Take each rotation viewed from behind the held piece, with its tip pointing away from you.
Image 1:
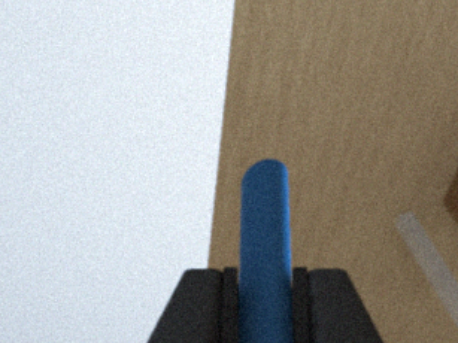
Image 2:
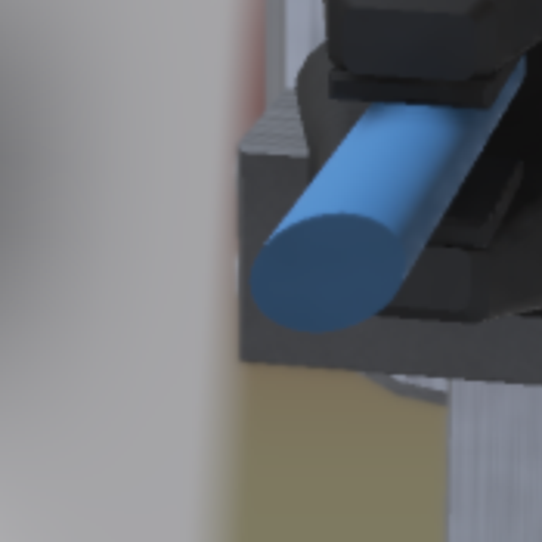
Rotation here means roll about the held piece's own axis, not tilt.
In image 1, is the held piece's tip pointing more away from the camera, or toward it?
Away
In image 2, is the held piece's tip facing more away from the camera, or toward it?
Toward
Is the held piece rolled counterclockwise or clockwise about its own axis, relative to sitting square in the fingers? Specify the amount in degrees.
Clockwise, 24.4 deg
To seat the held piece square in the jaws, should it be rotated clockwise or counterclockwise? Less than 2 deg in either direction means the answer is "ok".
Counterclockwise
